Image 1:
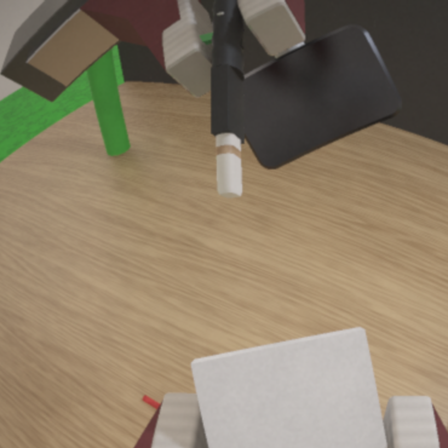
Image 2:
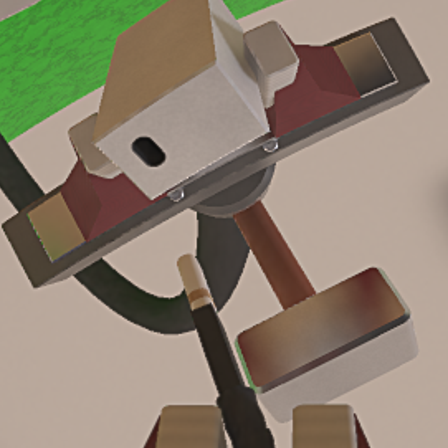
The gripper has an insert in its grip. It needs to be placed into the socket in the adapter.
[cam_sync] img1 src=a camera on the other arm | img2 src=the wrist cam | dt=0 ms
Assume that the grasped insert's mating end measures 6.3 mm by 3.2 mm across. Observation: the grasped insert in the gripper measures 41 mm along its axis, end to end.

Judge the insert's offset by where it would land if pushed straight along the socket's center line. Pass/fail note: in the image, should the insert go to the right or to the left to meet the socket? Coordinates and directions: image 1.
To the left

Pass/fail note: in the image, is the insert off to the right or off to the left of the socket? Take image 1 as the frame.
Off to the right

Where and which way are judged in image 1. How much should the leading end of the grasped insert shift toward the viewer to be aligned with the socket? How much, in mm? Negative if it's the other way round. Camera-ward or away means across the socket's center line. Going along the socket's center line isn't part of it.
-7

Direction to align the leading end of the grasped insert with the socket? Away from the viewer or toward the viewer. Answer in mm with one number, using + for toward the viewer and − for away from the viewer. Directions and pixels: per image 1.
-7

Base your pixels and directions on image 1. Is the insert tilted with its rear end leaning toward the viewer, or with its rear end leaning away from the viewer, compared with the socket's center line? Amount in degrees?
Toward, 15.4°

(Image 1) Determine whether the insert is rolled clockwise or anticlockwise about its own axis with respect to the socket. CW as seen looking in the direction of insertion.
Clockwise

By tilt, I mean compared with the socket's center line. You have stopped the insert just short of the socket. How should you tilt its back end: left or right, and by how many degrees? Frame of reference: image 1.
Left, 6.1°

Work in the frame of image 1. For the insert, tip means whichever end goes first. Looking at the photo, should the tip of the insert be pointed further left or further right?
It should be pointed further right.
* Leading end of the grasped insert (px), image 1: (230, 195)
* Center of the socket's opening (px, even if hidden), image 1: (237, 353)
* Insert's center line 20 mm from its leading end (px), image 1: (227, 93)
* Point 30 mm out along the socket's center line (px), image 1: (211, 201)
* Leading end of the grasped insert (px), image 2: (188, 263)
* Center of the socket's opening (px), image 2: (148, 151)
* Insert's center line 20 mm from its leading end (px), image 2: (226, 373)
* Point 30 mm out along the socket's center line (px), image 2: (143, 261)
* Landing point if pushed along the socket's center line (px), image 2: (184, 165)
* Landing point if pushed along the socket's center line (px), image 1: (257, 347)

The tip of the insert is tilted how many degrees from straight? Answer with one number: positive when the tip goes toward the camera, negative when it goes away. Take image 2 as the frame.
+8.7°
